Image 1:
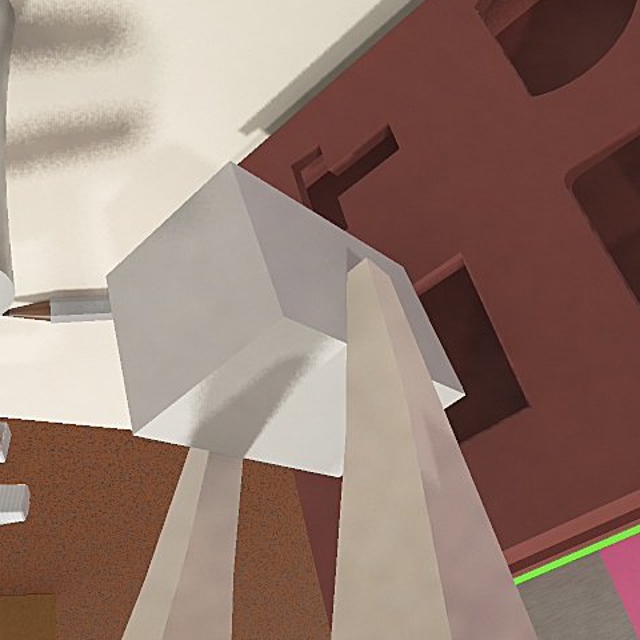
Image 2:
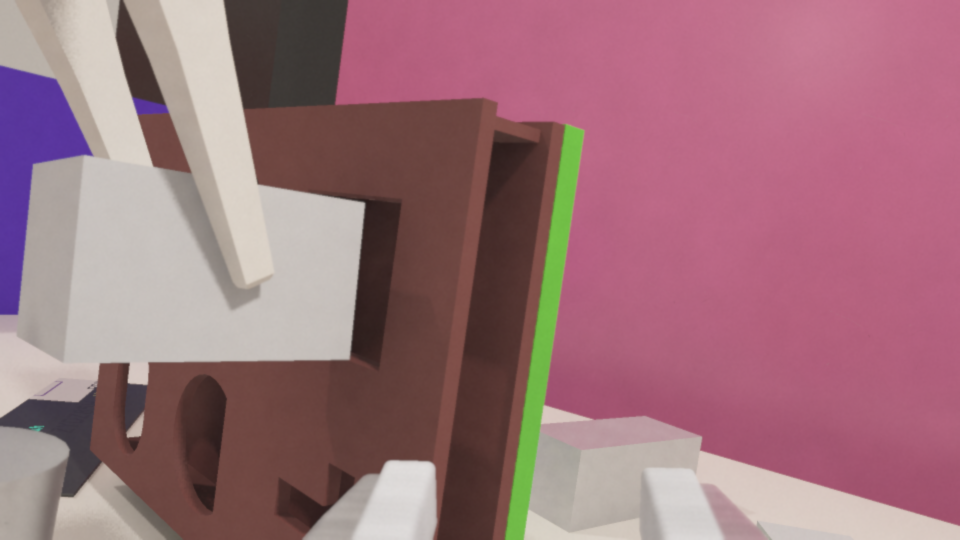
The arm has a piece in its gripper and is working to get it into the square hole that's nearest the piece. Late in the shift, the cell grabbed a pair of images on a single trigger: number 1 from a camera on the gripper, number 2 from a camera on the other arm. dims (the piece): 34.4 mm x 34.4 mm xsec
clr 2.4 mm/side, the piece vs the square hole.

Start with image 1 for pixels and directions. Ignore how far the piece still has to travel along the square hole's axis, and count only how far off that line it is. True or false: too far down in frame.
True
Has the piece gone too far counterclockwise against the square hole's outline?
Yes
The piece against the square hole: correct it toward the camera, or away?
toward the camera
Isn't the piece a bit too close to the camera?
No
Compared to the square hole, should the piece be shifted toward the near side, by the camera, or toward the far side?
Toward the near side, 4 mm.
